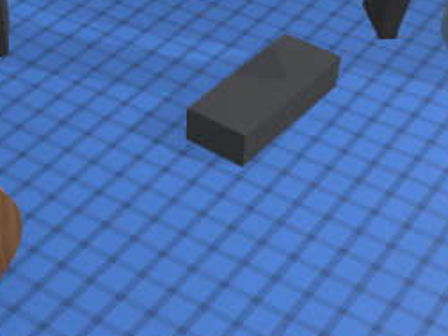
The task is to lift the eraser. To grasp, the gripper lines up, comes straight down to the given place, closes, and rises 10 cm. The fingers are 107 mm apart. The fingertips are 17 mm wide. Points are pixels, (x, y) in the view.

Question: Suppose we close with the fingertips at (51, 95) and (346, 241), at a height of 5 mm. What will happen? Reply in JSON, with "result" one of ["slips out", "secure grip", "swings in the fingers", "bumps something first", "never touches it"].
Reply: {"result": "never touches it"}
